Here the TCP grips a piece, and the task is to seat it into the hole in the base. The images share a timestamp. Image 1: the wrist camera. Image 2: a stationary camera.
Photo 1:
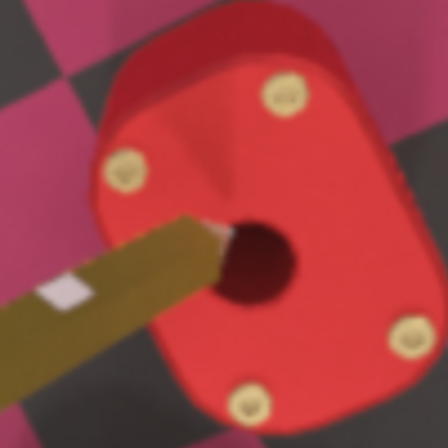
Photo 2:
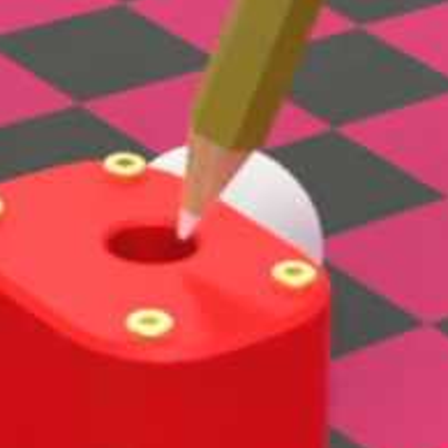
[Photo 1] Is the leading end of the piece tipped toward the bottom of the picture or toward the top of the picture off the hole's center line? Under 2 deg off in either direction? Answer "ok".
ok

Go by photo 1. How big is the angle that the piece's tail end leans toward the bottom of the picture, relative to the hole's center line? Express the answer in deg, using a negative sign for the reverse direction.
0

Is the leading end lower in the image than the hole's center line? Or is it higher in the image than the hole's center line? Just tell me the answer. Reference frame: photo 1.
Higher

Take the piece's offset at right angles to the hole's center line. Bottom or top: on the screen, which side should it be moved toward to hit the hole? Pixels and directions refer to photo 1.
bottom

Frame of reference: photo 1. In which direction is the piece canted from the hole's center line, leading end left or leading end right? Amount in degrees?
Right, 19 deg

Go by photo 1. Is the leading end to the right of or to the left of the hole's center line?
Left

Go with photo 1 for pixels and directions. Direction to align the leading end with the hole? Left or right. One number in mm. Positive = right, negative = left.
2.5

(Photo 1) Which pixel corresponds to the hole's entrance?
[248, 265]

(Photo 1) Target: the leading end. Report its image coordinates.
[226, 230]

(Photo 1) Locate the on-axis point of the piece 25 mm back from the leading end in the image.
[130, 283]

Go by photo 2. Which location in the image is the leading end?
[182, 236]

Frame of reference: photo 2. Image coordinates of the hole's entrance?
[152, 241]

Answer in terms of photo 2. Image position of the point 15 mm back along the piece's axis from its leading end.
[237, 101]

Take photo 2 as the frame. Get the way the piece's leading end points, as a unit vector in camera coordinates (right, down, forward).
[-0.45, 0.81, 0.38]

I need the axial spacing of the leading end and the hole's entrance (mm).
2.7 mm

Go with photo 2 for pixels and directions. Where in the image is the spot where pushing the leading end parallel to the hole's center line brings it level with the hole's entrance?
[182, 261]

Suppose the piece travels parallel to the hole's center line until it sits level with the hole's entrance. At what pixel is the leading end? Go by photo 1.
[226, 223]

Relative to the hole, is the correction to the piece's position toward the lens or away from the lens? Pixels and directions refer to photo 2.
Away from the lens

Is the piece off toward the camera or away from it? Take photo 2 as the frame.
toward
